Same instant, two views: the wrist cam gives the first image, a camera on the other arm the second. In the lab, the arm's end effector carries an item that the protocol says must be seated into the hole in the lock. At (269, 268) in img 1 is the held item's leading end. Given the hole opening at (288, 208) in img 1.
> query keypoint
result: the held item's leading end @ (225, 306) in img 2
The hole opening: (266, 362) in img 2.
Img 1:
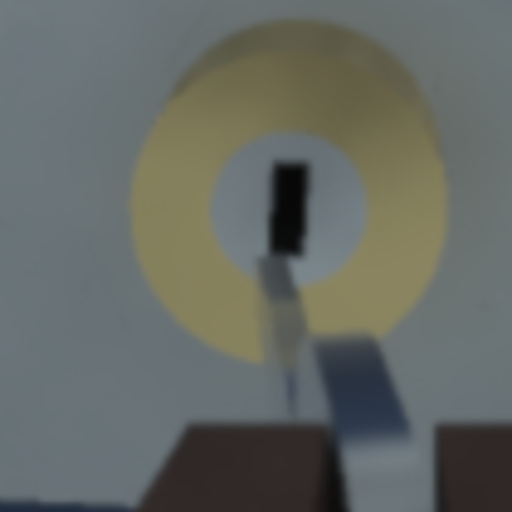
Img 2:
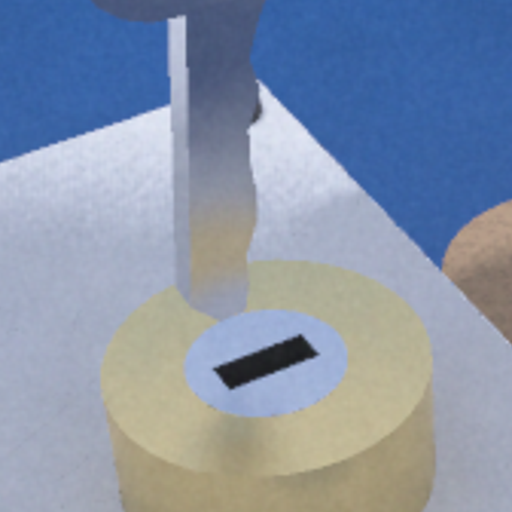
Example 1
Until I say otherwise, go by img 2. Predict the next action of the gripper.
Tilt the item's rear end 5° left and 9° to the far side, pivoting on its leading end. Twist it 3° clockwise, as seen from its rear end. Shift the item 3 mm right. Then slide it straight in.
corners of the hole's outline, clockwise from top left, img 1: (272, 160), (310, 162), (304, 257), (267, 255)
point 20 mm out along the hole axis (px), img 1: (270, 311)
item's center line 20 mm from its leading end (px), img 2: (225, 117)
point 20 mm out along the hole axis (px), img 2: (245, 159)
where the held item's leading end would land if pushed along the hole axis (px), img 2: (232, 366)
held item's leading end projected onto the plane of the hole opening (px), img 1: (275, 238)
